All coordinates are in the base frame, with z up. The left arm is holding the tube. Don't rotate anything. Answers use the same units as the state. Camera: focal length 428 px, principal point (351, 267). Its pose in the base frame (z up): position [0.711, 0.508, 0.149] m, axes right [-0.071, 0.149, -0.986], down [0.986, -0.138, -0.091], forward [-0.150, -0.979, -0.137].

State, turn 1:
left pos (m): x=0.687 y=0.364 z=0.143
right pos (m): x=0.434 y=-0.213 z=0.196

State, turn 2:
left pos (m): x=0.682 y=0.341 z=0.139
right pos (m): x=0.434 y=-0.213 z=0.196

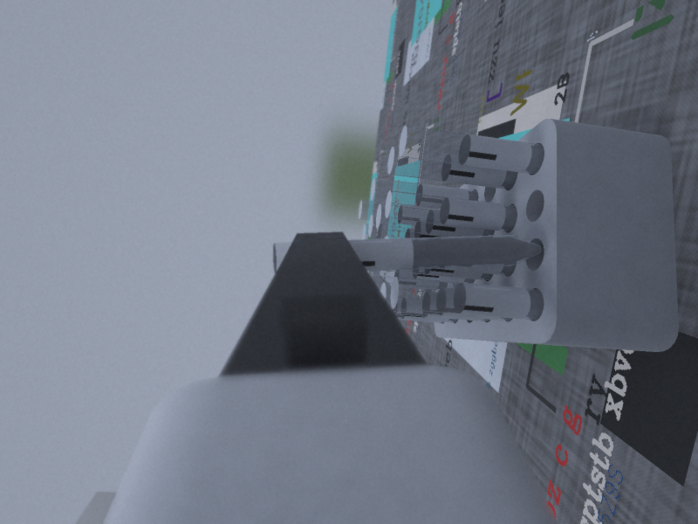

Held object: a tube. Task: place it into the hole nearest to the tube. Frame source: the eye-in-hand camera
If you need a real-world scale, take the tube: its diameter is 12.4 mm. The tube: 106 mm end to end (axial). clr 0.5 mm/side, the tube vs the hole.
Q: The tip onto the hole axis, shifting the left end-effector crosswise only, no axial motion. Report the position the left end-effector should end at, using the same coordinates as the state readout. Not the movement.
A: x=0.683 y=0.337 z=0.139
